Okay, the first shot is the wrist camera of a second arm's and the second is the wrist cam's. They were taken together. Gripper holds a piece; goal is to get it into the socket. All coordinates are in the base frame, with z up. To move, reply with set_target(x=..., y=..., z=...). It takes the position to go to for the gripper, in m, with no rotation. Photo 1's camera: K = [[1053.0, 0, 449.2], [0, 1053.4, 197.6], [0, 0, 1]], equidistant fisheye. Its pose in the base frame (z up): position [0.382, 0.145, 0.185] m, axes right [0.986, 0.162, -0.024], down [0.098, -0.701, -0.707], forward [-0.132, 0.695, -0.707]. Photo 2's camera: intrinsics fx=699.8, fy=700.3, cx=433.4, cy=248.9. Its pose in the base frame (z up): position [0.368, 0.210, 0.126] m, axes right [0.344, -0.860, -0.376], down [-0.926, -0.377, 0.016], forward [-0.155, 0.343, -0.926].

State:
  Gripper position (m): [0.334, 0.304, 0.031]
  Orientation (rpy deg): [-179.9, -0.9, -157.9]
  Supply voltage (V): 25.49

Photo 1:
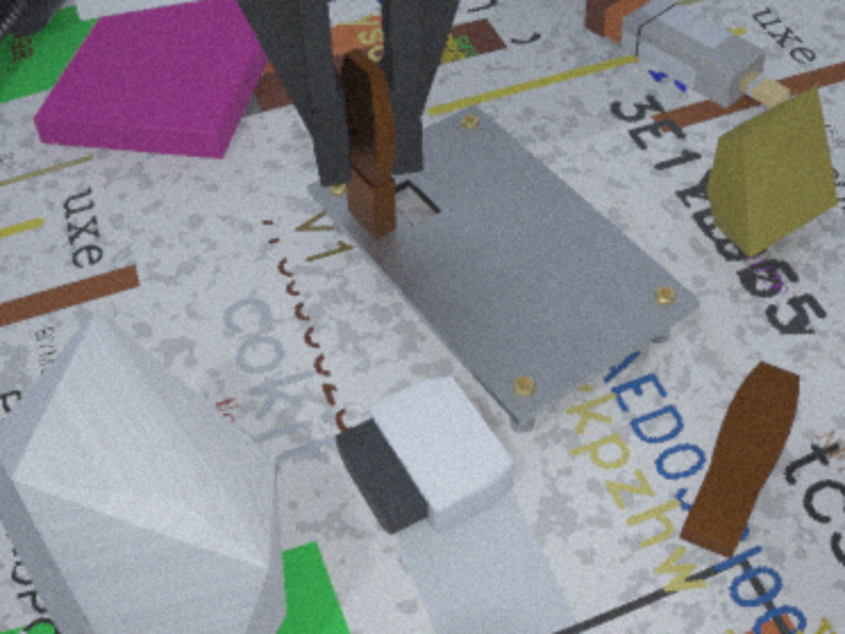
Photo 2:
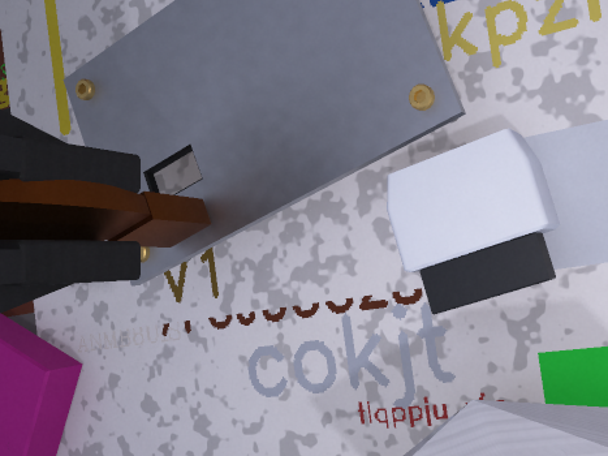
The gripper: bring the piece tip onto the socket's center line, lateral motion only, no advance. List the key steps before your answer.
Now at [0.334, 0.304, 0.031]
Move by [0.008, 0.008, 0.000]
x: 0.334 + 0.008 = 0.342
y: 0.304 + 0.008 = 0.312
z: 0.031 + 0.000 = 0.031
So: set_target(x=0.342, y=0.312, z=0.031)
